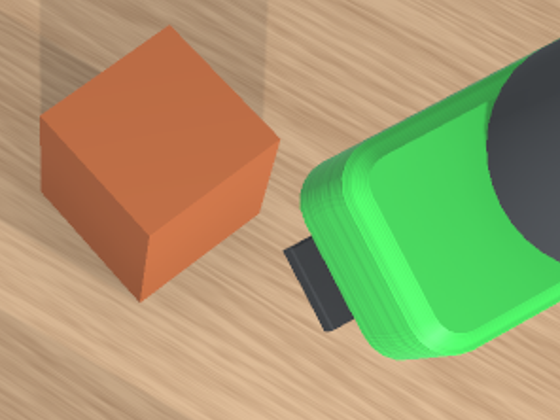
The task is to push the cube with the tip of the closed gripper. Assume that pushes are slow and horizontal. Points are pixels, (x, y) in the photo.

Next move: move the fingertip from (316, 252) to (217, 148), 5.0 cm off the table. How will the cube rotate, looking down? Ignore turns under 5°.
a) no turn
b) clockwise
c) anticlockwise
c
